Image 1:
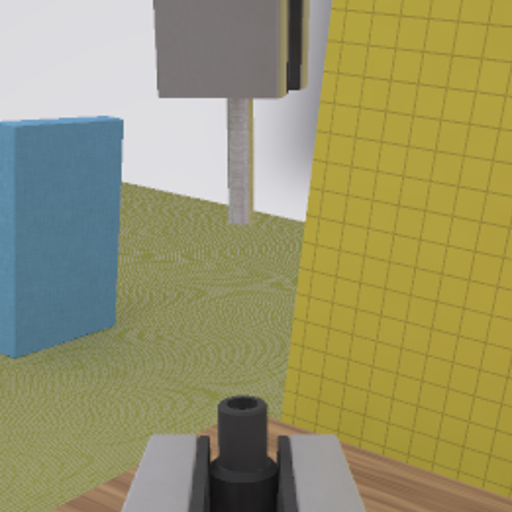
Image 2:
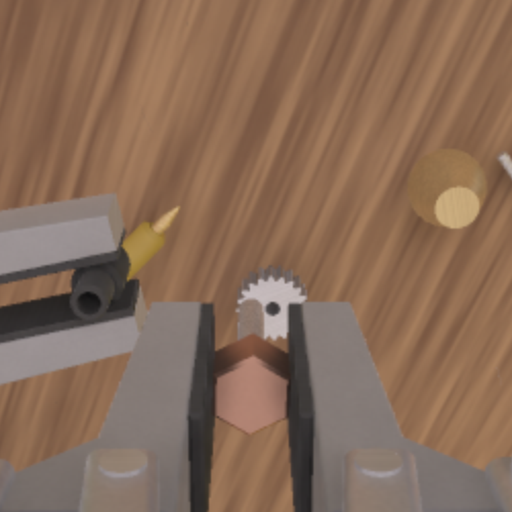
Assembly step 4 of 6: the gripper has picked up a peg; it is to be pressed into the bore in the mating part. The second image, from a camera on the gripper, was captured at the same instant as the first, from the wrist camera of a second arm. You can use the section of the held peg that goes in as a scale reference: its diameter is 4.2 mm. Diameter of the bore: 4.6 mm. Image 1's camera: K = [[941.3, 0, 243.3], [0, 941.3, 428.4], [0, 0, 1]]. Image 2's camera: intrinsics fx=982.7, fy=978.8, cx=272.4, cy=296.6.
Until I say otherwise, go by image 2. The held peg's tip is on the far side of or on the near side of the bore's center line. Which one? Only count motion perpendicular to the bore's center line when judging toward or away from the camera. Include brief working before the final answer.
Image 2: tip at (251, 310), bore at (88, 303)
Image 1: tip at (241, 221), bore at (242, 403)
Let g be the gap along the axis, d the offset away from image 2's camera, and s the offset to the right in image 2
s ≈ 27.7 mm
In image 2 it looks -9.3 mm out along the axis: 0.39 g + 0.9 d - 0.18 s = -9.3
In image 1 it looks 29.5 mm out along the axis: 0.93 g - 0.16 d + 0.33 s = 29.5
Solving: g = 19.6 mm, d = -13.3 mm
Answer: near side

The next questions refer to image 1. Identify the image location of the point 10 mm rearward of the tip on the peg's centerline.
(240, 158)

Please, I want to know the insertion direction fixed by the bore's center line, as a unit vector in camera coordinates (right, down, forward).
[0.01, 0.92, 0.39]

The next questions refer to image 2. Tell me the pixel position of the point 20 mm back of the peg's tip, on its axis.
(251, 359)

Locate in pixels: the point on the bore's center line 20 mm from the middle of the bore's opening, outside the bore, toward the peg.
(70, 346)

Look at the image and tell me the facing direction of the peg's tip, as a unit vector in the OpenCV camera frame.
[-0.02, -0.35, 0.94]

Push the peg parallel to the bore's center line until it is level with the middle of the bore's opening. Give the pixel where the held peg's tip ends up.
(251, 271)

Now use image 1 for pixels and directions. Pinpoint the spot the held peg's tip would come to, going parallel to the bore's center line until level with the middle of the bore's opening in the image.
(242, 337)

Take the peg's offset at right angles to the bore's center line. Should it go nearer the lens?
Yes

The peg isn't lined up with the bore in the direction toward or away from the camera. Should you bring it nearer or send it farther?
Nearer
